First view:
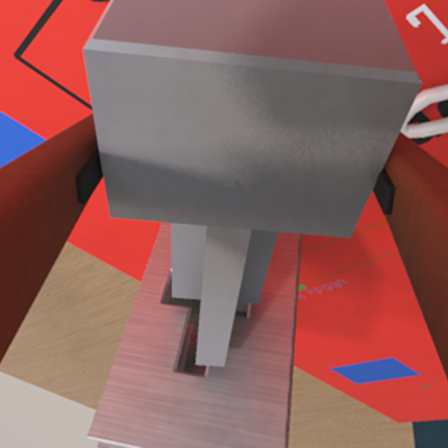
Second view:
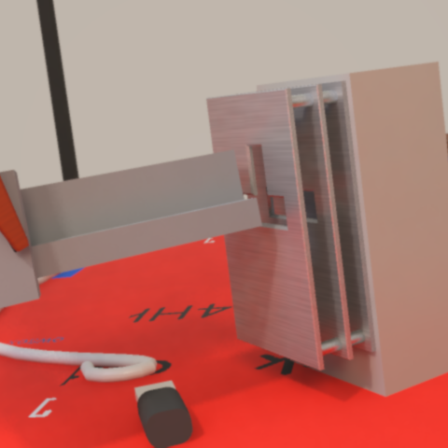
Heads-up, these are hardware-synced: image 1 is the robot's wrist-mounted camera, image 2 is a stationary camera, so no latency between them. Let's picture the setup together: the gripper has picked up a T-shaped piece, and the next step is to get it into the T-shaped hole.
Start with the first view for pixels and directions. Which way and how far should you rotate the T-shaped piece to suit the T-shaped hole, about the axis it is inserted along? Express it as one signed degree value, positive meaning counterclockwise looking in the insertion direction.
-7°
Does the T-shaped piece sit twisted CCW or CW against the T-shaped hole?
It sits twisted 7° CCW.
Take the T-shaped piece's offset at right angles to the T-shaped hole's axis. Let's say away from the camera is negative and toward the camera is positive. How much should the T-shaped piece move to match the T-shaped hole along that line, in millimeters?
-1.4 mm
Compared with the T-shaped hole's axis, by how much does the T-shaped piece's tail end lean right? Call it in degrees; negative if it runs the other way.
5
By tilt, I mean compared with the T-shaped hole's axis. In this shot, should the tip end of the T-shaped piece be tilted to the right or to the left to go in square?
It should be tilted to the right.
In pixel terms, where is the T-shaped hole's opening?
[201, 321]
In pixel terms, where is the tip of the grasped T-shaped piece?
[214, 314]
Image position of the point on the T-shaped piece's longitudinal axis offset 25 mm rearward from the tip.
[218, 279]
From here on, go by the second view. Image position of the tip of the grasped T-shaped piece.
[236, 188]
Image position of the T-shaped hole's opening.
[258, 185]
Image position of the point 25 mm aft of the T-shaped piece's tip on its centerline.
[179, 200]
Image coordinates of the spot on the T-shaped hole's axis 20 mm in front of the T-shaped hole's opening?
[215, 194]
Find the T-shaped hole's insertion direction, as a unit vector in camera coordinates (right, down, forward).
[0.86, -0.16, 0.49]
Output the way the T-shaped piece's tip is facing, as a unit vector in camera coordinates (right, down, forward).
[0.90, -0.17, 0.41]
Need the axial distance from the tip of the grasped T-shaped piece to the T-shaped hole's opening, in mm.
7.3
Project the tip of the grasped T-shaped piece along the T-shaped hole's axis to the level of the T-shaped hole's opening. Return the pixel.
[251, 185]
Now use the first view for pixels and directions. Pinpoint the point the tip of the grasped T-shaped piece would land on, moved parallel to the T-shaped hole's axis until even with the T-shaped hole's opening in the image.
[214, 323]
